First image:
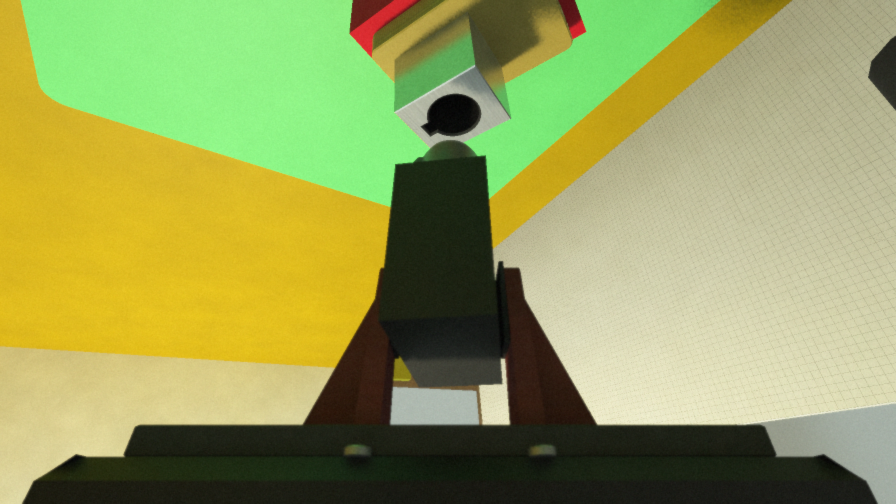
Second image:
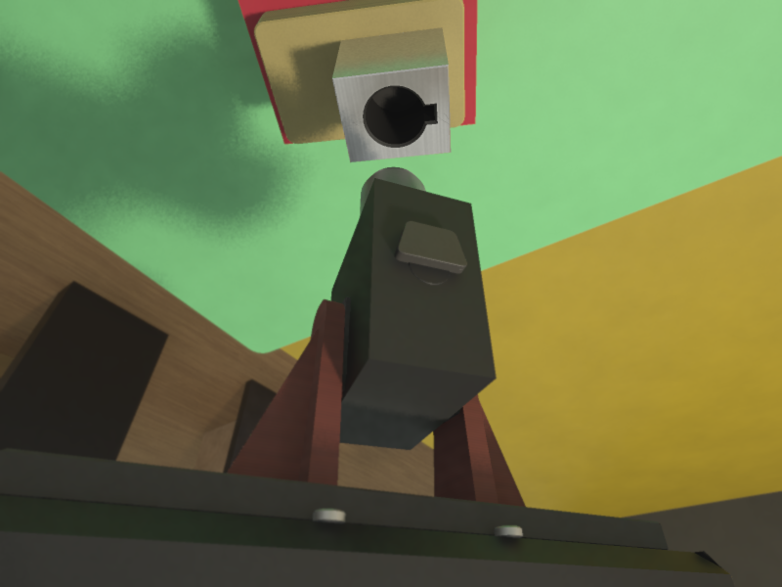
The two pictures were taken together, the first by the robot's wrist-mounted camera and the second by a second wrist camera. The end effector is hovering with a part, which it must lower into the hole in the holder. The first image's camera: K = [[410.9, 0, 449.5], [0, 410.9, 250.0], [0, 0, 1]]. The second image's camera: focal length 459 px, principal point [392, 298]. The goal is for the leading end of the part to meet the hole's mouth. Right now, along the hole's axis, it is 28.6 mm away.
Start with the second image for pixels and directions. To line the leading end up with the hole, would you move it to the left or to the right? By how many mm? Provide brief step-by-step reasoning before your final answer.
Leading end at [393, 189], hole at [395, 118]
Gap along the axis ≈ 28.6 mm
Pushed straight in, it lands at [394, 140]
Its miss has a component of 0.6 px to the left
Scale that way ≈ 2.95 px/mm
Offset = 0.6 / 2.95 = 0.2 mm
So: right, 0.2 mm

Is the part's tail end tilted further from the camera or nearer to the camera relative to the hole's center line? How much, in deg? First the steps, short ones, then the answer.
If it were straight, the part would be seen about 35° from end-on
It's seen about 41° from end-on
Its tail end leans 41 - 35 = 6° further from the camera, so its leading end points nearer to the camera
So: further, 6°

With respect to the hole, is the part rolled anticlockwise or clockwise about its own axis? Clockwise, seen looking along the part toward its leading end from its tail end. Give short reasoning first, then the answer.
Across its leading end, its midline runs from [363, 181] to [422, 196]
Matched to the hole, that would run from [362, 191] to [425, 186]
So it's rolled about 25° clockwise
So: clockwise

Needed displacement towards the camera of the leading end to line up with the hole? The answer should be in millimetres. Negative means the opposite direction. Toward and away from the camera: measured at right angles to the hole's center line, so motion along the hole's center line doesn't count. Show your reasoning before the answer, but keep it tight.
The second image: leading end at [393, 189], hole at [395, 118]
The first image: leading end at [450, 158], hole at [454, 116]
Let g be the gap along the axis, d the offset away from the second image's camera, and s the offset to the right in the second image
s ≈ -0.2 mm
In the second image it looks 20.0 mm out along the axis: 0.45 g + 0.89 d = 20.0
In the first image it looks 13.8 mm out along the axis: 0.67 g - 0.69 d + 0.26 s = 13.8
Solving: g = 28.8 mm, d = 7.9 mm
So: 7.9

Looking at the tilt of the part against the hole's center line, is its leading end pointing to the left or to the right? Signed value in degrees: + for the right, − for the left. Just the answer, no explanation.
-1

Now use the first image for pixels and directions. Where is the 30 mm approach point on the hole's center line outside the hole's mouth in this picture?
[459, 175]

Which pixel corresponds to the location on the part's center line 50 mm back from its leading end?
[450, 284]

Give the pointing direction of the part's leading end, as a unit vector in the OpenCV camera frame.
[0.00, -0.82, 0.58]

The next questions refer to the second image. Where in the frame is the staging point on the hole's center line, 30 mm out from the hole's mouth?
[394, 168]

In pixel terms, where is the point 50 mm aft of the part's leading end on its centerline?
[393, 330]

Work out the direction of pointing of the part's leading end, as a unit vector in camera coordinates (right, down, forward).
[0.00, -0.82, 0.58]

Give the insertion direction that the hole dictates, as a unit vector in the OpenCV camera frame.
[0.01, -0.75, 0.67]

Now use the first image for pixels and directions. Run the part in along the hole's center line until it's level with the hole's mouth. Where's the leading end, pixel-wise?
[445, 101]

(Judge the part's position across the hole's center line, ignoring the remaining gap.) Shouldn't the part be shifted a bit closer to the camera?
No

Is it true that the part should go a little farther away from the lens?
Yes
